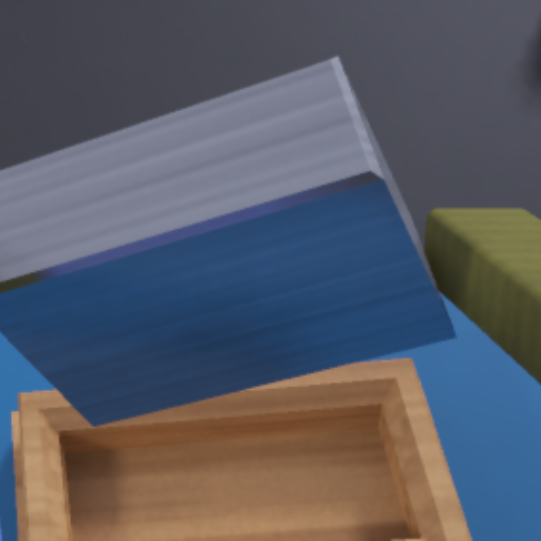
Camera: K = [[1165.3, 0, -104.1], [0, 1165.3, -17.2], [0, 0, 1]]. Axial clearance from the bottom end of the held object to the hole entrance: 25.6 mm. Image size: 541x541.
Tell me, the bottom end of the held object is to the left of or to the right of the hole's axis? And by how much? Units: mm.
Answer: Right, 3.2 mm
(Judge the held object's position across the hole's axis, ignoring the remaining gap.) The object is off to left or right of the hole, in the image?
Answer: Right
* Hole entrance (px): (227, 473)
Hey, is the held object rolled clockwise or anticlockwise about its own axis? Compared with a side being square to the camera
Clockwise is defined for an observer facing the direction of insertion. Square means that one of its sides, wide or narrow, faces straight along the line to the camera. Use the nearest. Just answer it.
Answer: Clockwise
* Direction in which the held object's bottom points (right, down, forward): [0.50, 0.63, 0.60]
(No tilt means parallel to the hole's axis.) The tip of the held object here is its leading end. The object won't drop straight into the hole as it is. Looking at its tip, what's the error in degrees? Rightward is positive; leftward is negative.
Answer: +16.8°
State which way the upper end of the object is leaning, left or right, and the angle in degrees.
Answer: Left, 16.8 degrees
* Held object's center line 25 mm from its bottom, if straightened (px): (248, 175)
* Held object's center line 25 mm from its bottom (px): (160, 193)
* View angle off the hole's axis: 22.8°
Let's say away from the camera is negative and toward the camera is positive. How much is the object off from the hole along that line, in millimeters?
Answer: -3.8 mm
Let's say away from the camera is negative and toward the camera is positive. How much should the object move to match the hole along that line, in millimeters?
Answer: +3.8 mm
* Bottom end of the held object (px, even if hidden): (252, 327)
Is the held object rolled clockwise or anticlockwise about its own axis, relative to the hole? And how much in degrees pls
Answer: Anticlockwise, 0.9°
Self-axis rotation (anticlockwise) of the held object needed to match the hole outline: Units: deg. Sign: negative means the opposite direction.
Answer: -0.9
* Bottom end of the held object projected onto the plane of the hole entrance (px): (255, 442)
